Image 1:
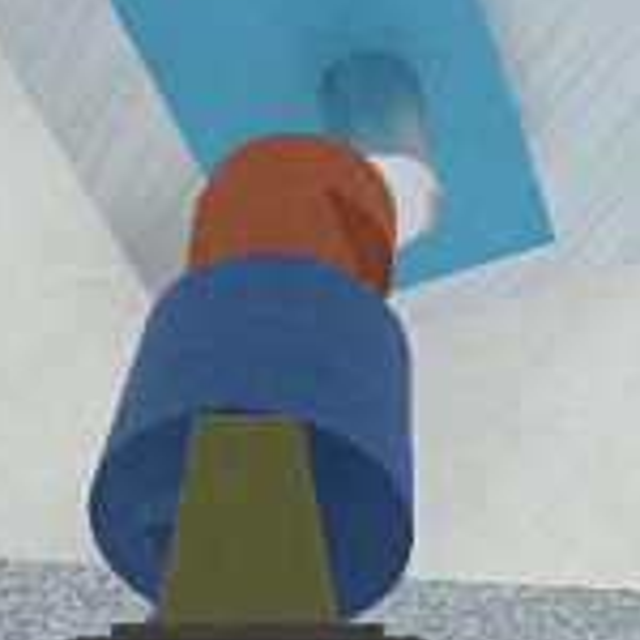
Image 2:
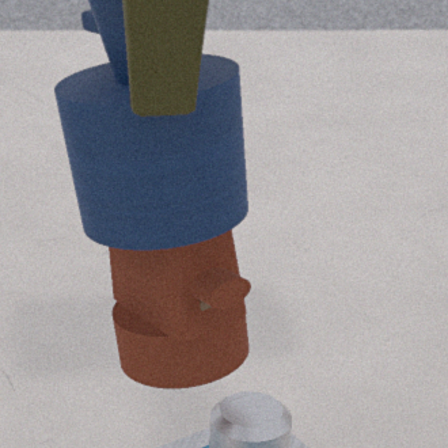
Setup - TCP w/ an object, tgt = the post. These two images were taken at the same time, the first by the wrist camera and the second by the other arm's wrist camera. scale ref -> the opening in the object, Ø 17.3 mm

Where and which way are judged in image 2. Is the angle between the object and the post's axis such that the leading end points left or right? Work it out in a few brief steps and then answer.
Leading end at [184, 355]
30 mm back along its center line: [166, 218]
If it were straight, that would be at [186, 220]
The difference has a component of 20.8 px left
At about 5.28 px/mm, that's 20.8 / 5.28 = 3.9 mm
Its back end leans asin(3.9 / 30) = 7° that way, so its leading end points right
=> Right
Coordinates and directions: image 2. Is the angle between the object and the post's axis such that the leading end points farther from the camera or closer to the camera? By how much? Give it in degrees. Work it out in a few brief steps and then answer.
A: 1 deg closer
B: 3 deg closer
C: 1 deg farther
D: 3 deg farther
If it were straight, the object would be seen about 58° from end-on
It's seen about 61° from end-on
Its back end leans 61 - 58 = 3° farther from the camera, so its leading end points closer to the camera
=> B
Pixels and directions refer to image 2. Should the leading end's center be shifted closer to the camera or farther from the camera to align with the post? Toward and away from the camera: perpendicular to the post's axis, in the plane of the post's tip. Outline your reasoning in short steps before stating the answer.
Image 2: leading end at [184, 355], post at [251, 409]
Image 1: leading end at [297, 217], post at [383, 211]
Let g be the gap along the axis, d the offset away from image 2's camera, and s the offset to the right in image 2
s ≈ -13.9 mm
In image 2 it looks 10.1 mm out along the axis: 0.82 g + 0.57 d + 0.02 s = 10.1
In image 1 it looks -0.9 mm out along the axis: 0.61 g - 0.73 d + 0.3 s = -0.9
Solving: g = 10.0 mm, d = 3.9 mm
=> Closer
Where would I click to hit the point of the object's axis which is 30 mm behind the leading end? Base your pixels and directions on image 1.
[275, 359]
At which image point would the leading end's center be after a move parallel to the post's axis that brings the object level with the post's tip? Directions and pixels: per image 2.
[184, 396]
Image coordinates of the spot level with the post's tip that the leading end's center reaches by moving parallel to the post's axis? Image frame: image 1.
[295, 173]
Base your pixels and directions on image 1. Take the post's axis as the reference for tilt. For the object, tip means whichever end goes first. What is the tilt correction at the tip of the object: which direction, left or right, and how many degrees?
Left, 6°
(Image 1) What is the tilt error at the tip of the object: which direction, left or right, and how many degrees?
Right, 6°
